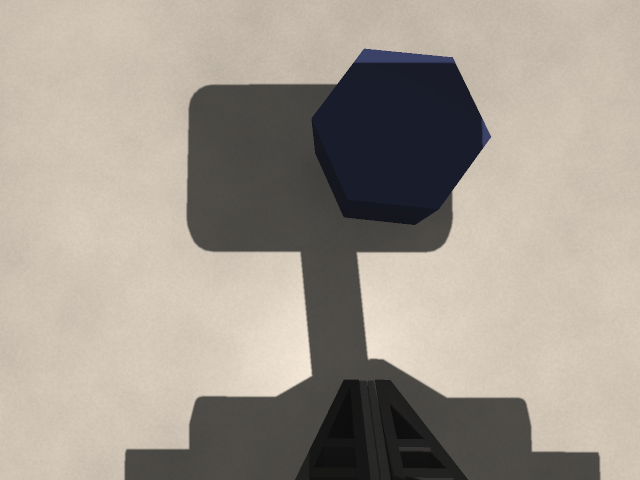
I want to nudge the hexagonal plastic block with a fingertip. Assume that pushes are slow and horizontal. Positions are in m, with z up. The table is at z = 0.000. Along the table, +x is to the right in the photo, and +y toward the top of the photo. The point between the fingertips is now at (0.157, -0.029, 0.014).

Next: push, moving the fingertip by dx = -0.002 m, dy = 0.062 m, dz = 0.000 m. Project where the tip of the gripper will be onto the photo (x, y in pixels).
(355, 180)

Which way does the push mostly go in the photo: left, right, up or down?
up

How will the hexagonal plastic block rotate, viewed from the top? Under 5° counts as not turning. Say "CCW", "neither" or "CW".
CW

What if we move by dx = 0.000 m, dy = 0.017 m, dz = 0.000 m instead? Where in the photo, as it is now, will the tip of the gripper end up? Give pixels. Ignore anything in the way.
(365, 342)

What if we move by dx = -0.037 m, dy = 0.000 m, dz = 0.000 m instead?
(228, 406)
